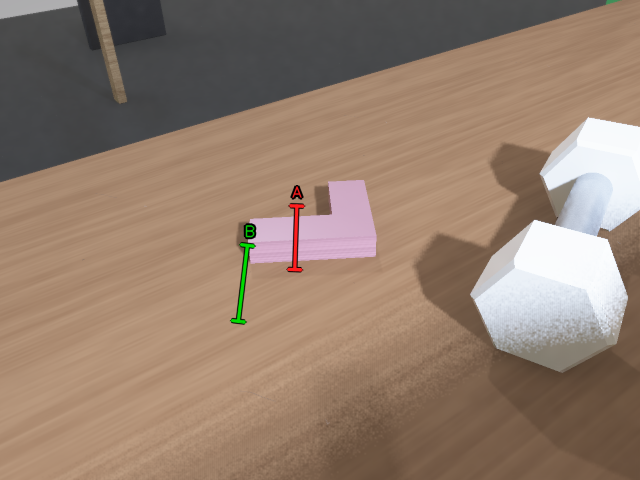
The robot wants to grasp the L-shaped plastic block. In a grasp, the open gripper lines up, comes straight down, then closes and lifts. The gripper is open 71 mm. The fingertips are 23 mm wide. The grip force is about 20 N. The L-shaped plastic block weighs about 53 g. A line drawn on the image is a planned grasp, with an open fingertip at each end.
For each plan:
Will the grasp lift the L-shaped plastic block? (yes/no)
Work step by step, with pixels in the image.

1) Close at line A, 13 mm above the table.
Open fingertips: (296, 206) and (294, 269)
Way in: clear.
The fingers overlap it by 4 mm from their tips.
Width at the pads: 27 mm
Once gripped, the pads press on it head-on.
Weight: about 53 g
Center of mass: (325, 226), 24 mm horizontally from the middle of where it's gripped
The pads can hold that.
Answer: yes
